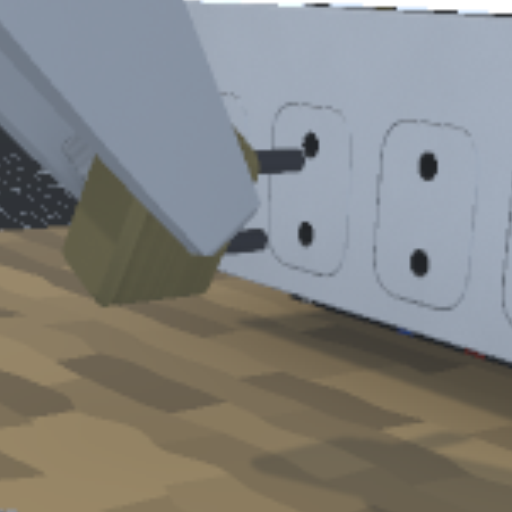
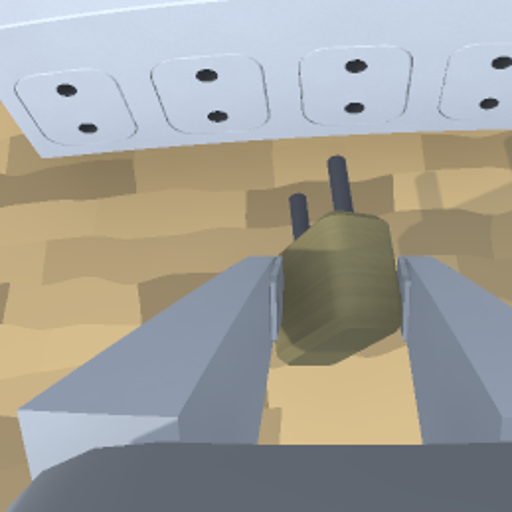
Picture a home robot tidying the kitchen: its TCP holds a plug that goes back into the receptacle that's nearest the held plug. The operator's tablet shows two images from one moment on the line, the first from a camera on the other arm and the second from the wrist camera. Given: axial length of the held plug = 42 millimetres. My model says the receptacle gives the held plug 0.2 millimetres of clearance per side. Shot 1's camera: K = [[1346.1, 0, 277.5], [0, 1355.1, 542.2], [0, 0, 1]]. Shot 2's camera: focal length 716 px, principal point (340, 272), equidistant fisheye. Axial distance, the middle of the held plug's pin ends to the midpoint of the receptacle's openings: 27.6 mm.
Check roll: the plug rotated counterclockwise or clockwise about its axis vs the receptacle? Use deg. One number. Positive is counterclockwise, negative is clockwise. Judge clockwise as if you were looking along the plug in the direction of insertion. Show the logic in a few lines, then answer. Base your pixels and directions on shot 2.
Across its leading end, its midline runs from (308, 177) to (323, 179)
Matched to the receptacle, that would run from (307, 179) to (324, 177)
So it's rolled about 31° clockwise
So: -31
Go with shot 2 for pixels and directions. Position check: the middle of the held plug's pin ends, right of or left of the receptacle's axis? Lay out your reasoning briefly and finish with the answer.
Leading end at (315, 178), receptacle at (355, 88)
Gap along the axis ≈ 27.6 mm
Pushed straight in, it lands at (311, 84)
Its miss has a component of 44.0 px left
Scale that way ≈ 3.87 px/mm
Offset = 44.0 / 3.87 = 11.4 mm
So: left
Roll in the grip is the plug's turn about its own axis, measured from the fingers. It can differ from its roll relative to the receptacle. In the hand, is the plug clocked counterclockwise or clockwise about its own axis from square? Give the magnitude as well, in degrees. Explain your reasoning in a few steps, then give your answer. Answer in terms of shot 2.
Across its leading end, its midline runs from (308, 177) to (323, 179)
Square in the fingers, that would run from (307, 179) to (324, 177)
So it's rolled about 31° clockwise
So: clockwise, 31°
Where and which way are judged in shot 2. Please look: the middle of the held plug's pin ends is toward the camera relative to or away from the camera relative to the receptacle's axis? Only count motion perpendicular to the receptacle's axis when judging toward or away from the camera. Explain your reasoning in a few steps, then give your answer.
Shot 2: leading end at (315, 178), receptacle at (355, 88)
Shot 1: leading end at (280, 200), receptacle at (423, 215)
Let g be the gap along the axis, d the offset away from shot 2's camera, and s the offset to the right in shot 2
s ≈ -11.4 mm
In shot 2 it looks 20.6 mm out along the axis: 0.82 g + 0.58 d + 0.02 s = 20.6
In shot 1 it looks -4.8 mm across the axis (down is positive): 0.99 d + 0.16 s = -4.8
Solving: g = 27.5 mm, d = -3.0 mm
So: toward
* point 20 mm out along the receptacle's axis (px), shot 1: (347, 221)
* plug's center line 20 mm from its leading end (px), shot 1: (199, 206)
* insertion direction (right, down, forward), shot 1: [0.80, -0.19, 0.57]
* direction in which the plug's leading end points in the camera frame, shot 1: [0.75, -0.21, 0.63]
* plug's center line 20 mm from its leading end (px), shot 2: (326, 255)
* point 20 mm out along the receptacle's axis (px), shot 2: (361, 154)
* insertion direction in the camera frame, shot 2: [-0.06, -0.93, 0.35]
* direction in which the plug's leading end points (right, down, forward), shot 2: [-0.13, -0.93, 0.35]
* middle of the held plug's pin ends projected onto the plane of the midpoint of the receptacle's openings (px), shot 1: (386, 194)
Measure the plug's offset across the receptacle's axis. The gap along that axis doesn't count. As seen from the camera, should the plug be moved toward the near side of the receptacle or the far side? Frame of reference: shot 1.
near
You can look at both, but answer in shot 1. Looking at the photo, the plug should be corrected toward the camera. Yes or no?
Yes
